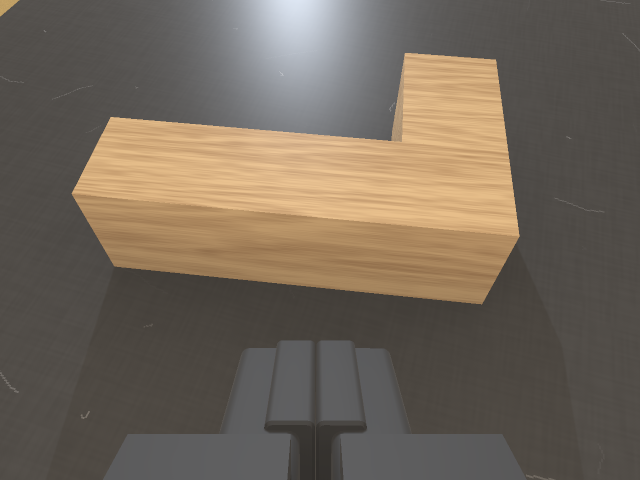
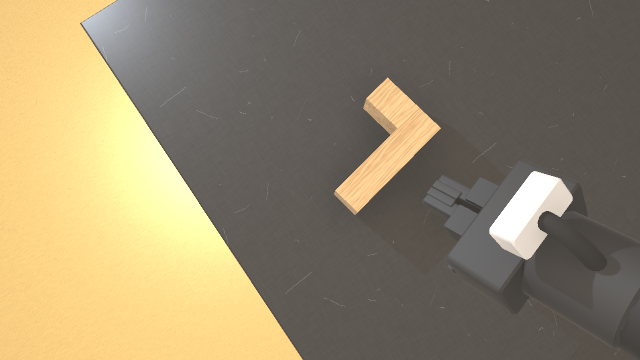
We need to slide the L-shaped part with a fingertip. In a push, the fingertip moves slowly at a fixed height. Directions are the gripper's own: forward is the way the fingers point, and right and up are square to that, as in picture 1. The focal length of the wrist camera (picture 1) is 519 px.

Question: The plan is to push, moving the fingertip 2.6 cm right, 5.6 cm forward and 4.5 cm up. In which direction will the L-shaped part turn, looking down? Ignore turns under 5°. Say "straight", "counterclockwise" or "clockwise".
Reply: counterclockwise

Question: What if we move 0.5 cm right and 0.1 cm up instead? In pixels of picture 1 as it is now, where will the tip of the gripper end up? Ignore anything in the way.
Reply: (336, 379)

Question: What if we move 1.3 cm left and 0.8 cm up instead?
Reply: (252, 347)

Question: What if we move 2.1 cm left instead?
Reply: (220, 382)

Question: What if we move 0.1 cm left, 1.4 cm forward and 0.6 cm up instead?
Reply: (312, 331)

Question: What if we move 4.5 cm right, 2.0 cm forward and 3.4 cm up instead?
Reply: (503, 209)
